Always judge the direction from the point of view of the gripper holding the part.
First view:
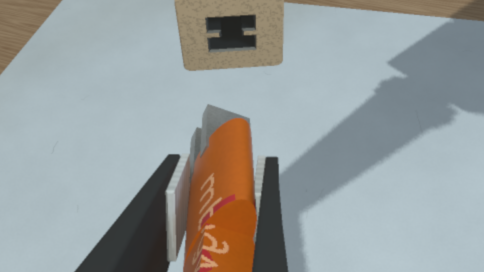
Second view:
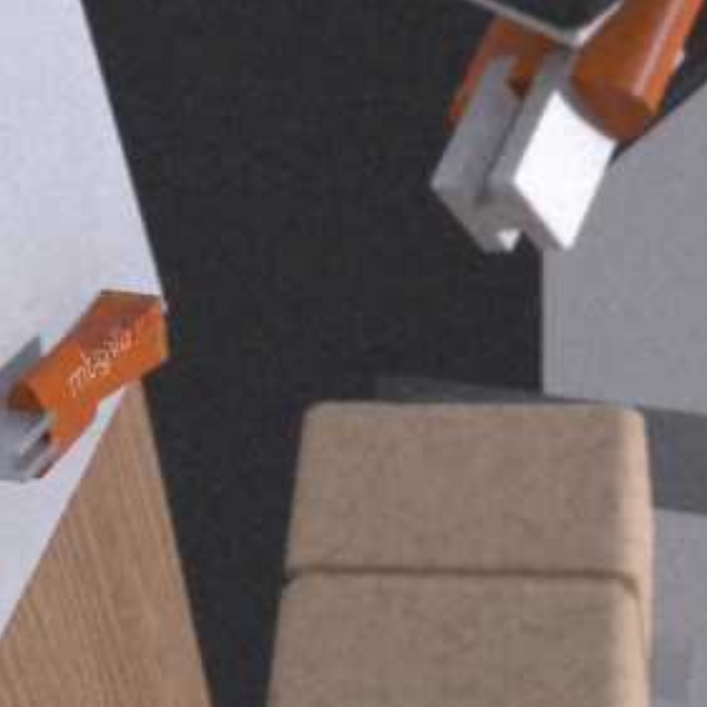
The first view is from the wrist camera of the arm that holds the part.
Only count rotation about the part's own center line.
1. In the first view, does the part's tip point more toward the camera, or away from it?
Away

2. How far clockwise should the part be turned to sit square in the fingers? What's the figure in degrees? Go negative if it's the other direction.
-24
